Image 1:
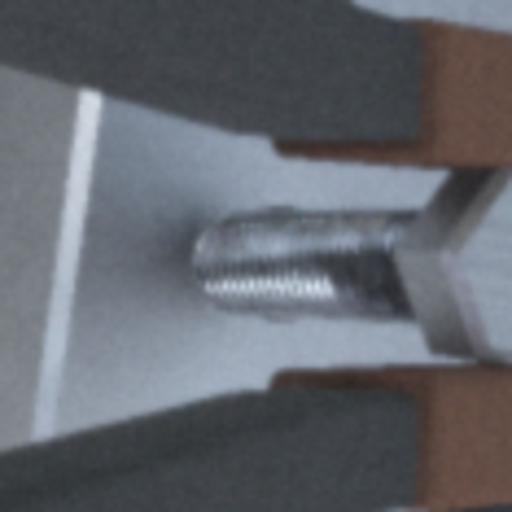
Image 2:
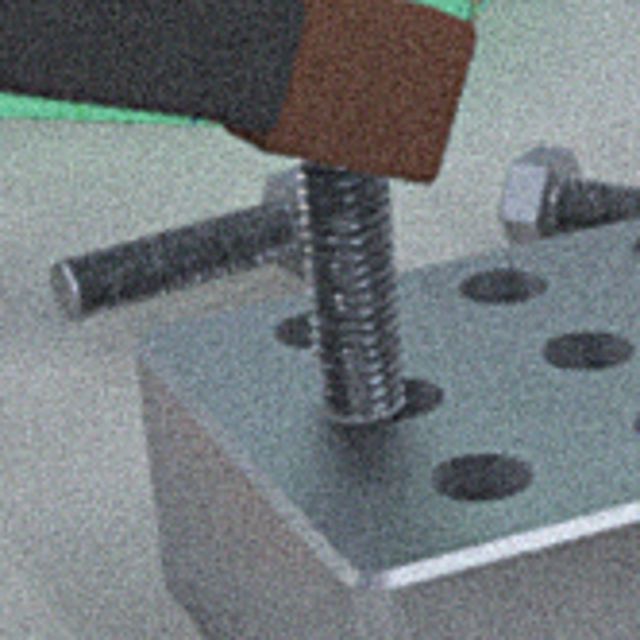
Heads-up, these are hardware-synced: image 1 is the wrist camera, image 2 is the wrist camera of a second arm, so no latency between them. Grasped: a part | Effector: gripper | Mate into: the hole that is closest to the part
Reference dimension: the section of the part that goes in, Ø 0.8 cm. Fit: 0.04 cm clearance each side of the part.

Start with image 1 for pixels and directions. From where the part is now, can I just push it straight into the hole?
Not yet. Move the part 3 mm further from the camera. Then guide it straight in.

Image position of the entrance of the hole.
(282, 263)

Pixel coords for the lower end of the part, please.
(241, 263)

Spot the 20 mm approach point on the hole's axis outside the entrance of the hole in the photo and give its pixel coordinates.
(430, 266)

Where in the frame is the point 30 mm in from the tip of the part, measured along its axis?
(471, 267)

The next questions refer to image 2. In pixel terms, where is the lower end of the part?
(361, 404)

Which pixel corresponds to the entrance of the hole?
(394, 398)

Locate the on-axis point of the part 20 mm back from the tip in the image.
(345, 185)

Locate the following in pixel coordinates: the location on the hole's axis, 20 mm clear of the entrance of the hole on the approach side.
(380, 181)

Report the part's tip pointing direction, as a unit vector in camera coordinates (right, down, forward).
[0.05, 0.85, 0.53]

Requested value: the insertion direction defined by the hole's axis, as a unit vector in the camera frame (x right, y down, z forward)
[0.05, 0.85, 0.53]

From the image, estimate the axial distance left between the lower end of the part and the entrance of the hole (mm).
0 mm

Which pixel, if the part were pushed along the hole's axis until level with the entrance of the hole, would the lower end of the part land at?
(361, 409)

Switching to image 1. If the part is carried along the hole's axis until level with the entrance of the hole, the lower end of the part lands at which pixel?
(238, 263)
